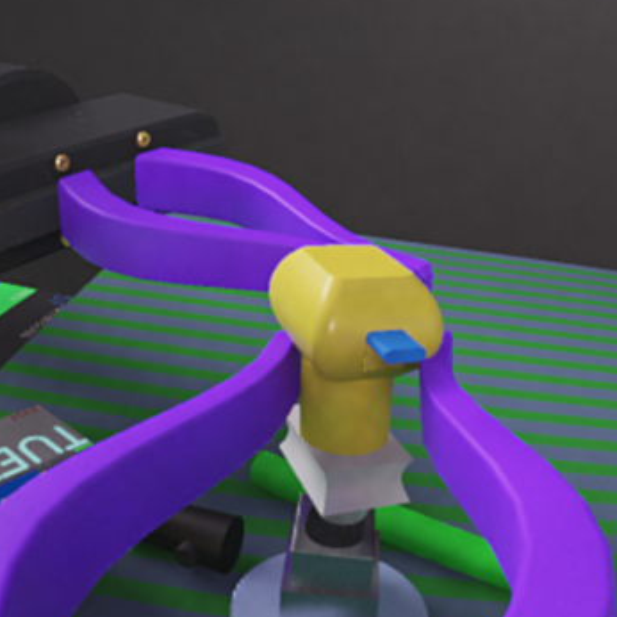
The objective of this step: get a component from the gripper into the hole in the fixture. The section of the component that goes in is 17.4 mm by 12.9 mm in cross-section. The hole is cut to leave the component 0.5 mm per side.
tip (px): (339, 508)
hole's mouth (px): (335, 524)
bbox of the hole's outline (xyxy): [304, 501, 365, 548]
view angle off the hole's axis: 53°
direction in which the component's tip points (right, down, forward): [-0.13, 0.94, 0.31]
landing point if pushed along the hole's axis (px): (338, 519)
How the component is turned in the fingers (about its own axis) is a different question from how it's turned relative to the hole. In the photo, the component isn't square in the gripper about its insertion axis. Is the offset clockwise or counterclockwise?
Counterclockwise
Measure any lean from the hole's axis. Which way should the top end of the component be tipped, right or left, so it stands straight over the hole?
It should be tipped right.
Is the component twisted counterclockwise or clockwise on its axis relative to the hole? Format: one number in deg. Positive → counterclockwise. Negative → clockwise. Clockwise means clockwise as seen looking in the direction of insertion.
+23
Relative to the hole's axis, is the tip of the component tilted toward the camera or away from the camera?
toward
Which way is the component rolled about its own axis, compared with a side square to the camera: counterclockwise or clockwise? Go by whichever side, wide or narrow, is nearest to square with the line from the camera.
counterclockwise
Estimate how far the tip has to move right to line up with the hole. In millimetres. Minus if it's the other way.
-1
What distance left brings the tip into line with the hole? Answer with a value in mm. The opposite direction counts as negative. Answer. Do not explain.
+1
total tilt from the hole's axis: 3°
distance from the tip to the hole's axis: 2 mm
